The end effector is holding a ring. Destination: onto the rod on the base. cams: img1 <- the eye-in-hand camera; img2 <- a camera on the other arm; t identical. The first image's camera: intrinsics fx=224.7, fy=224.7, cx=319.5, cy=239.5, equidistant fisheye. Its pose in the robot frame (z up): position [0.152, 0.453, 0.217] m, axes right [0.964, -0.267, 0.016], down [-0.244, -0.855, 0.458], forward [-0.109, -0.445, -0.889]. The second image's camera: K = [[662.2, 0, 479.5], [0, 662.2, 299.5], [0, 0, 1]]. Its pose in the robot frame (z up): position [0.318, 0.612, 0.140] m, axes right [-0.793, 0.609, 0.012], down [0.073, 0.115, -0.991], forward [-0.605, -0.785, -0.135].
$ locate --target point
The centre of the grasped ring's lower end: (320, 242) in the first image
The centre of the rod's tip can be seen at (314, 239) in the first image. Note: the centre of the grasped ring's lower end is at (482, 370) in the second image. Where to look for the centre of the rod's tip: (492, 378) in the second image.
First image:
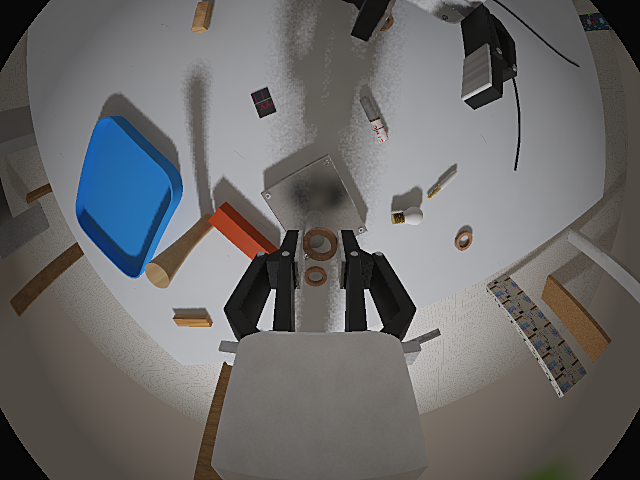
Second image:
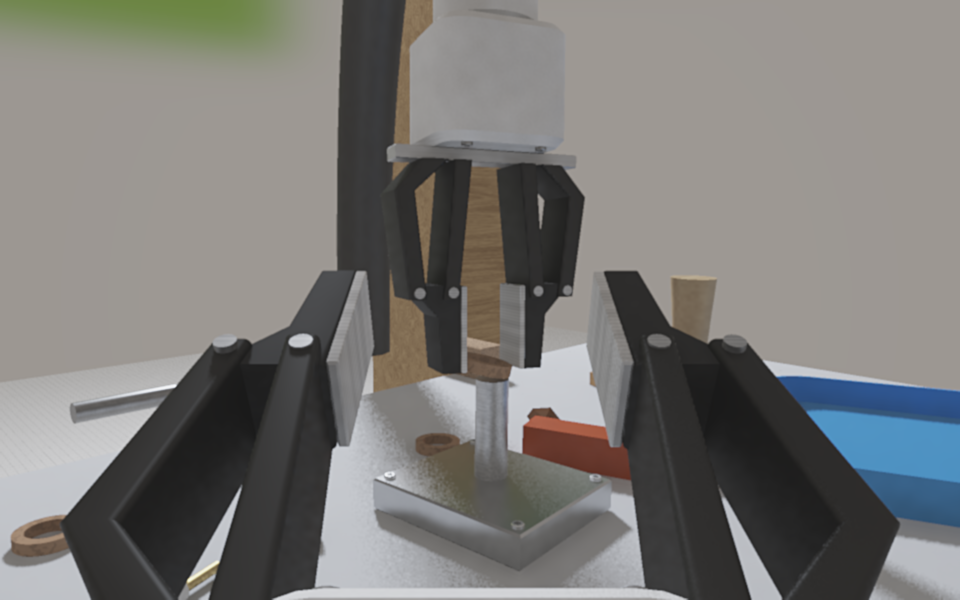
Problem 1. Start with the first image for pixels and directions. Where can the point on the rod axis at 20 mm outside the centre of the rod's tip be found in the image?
(314, 252)
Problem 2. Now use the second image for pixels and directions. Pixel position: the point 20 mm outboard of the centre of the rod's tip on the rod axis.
(493, 336)
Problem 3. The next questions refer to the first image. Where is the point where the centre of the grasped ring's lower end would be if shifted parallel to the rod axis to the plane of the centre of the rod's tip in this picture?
(320, 240)
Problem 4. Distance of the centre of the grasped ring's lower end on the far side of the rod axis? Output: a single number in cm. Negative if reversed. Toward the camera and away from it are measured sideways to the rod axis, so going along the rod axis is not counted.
0.09
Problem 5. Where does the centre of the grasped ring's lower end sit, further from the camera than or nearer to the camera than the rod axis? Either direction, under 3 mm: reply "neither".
neither
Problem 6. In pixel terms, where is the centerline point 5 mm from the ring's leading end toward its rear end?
(319, 245)
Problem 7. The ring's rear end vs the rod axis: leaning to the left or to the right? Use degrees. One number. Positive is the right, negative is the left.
-12.5
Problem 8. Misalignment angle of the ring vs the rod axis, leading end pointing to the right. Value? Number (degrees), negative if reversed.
12.5
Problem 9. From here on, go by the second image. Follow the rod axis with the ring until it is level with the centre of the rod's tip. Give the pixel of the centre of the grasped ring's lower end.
(482, 378)
